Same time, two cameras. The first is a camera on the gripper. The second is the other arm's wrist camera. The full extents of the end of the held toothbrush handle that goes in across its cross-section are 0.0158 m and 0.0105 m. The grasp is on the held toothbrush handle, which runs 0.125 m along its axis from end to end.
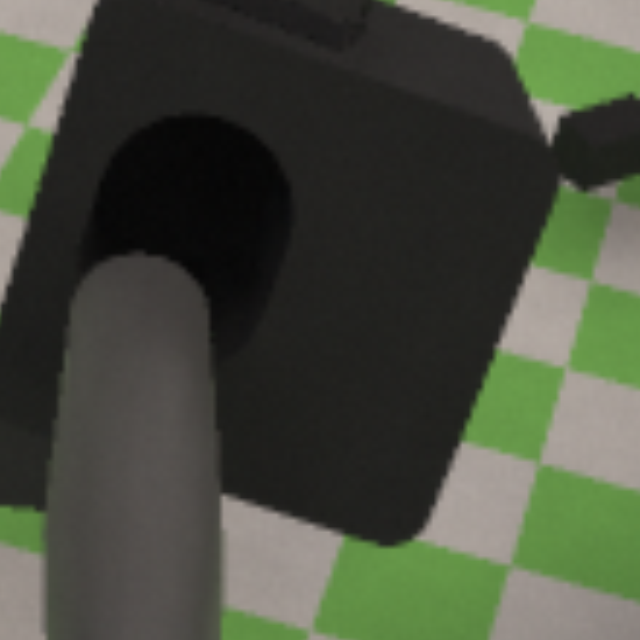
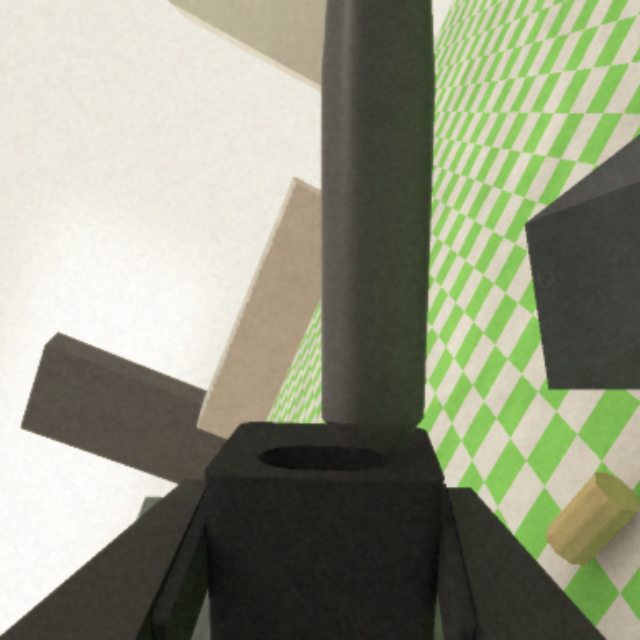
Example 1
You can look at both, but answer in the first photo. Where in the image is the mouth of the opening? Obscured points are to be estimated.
(183,246)
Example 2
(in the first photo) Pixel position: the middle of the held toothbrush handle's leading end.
(140,343)
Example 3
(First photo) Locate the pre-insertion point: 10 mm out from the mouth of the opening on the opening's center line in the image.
(179,280)
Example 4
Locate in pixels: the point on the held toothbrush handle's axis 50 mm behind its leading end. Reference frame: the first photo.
(133,579)
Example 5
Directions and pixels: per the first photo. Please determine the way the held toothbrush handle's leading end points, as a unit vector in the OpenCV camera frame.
[-0.06, -0.42, 0.91]
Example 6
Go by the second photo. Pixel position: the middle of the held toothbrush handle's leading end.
(372,443)
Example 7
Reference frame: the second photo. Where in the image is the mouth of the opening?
(323,457)
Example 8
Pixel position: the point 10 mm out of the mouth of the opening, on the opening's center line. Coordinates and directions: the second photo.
(324,393)
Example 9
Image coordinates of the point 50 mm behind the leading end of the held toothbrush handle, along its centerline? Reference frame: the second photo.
(378,78)
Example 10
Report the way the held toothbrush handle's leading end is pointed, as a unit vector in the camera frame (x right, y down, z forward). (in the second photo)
[-0.02, 0.96, 0.26]
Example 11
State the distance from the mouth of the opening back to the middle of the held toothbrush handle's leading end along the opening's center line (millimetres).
3 mm
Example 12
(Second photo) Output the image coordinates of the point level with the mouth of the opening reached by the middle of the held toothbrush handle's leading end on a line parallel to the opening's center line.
(372,460)
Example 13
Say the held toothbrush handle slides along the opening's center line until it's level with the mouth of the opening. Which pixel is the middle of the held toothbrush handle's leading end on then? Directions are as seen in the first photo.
(142,333)
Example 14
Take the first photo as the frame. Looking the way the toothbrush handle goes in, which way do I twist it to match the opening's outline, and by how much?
Clockwise, 18°
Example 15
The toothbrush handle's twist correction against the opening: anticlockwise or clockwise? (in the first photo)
The twist correction is clockwise.
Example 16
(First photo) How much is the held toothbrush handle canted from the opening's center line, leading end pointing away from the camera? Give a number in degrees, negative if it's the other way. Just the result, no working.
+1
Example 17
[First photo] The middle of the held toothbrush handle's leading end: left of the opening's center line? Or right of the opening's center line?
left
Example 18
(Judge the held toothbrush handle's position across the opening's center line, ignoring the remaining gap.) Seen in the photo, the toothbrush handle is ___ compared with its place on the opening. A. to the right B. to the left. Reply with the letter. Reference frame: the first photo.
B
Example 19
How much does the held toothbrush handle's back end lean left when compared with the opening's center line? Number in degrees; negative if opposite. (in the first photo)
-2
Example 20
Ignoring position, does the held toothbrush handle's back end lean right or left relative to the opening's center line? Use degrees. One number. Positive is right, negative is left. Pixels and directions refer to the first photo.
+2
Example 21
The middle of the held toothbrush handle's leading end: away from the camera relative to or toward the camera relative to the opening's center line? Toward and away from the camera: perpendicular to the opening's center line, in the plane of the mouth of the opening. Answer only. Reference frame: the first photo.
away
